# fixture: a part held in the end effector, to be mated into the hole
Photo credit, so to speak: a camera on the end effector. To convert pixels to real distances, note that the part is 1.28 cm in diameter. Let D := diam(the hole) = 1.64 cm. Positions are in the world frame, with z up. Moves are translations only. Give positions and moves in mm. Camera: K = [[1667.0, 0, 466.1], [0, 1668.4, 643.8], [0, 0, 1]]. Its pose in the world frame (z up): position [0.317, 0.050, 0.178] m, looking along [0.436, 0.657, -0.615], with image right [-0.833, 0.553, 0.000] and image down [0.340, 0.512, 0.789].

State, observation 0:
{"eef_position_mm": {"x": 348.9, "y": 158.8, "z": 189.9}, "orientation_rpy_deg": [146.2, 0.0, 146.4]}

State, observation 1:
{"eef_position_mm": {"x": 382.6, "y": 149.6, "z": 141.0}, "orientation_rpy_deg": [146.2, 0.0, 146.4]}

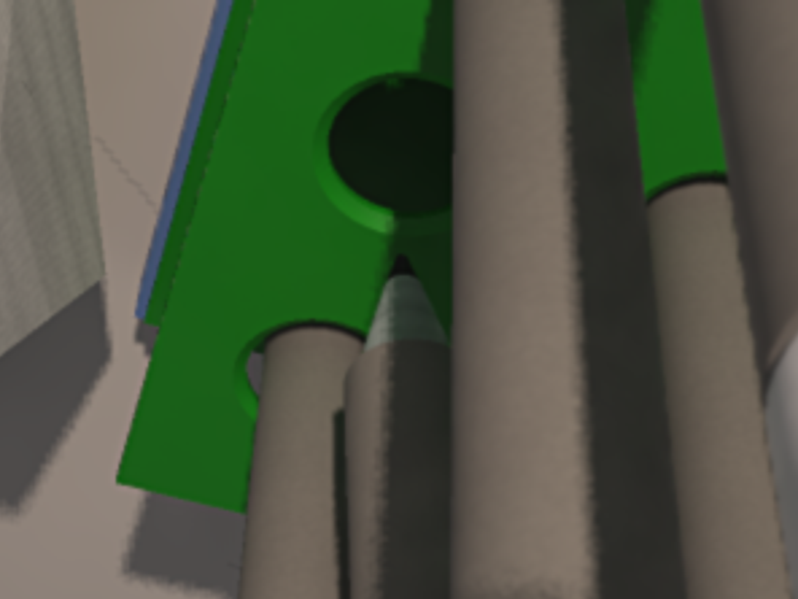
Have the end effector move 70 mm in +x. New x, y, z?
{"x": 452.6, "y": 149.6, "z": 141.0}

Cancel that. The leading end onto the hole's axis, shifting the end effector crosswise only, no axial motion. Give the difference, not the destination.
{"x": -7.1, "y": -8.7, "z": 0.0}

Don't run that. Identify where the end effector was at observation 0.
{"x": 348.9, "y": 158.8, "z": 189.9}
